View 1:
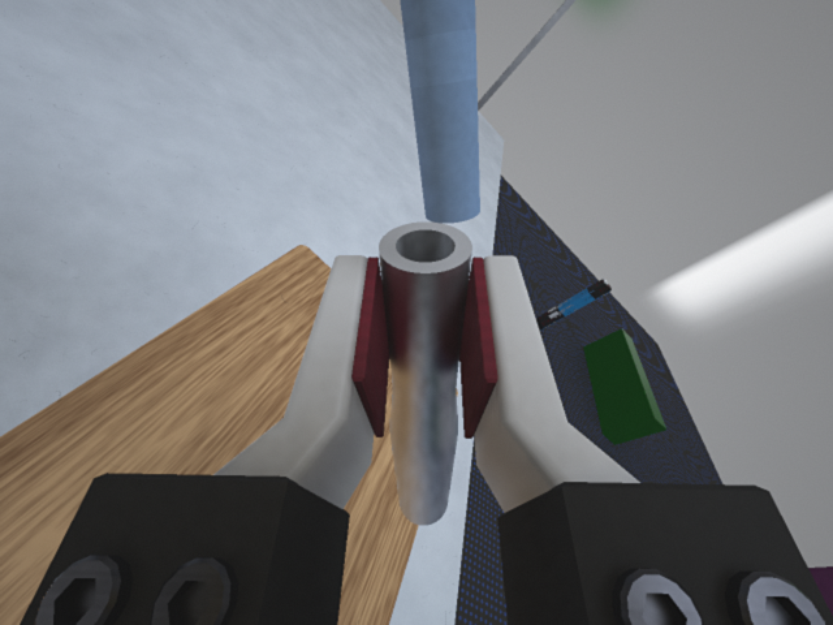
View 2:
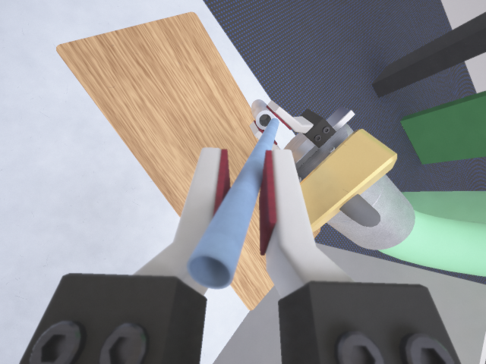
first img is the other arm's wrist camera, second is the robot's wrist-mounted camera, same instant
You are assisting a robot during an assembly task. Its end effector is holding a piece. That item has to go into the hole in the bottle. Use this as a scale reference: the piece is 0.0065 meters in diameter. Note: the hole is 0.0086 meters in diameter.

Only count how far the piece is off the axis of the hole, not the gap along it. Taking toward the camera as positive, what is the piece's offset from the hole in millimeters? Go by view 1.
5 mm

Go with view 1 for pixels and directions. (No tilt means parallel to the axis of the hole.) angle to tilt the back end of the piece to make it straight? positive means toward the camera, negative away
+8°

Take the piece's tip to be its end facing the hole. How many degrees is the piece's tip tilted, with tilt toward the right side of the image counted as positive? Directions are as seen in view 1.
7°

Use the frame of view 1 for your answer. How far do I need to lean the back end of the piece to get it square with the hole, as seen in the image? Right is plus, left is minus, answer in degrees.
7°

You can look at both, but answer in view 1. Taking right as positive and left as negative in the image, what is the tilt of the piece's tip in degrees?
7°

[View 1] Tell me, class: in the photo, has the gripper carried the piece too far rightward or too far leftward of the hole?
It has carried it too far rightward.

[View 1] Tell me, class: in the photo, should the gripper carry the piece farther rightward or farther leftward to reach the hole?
It should carry it farther leftward.
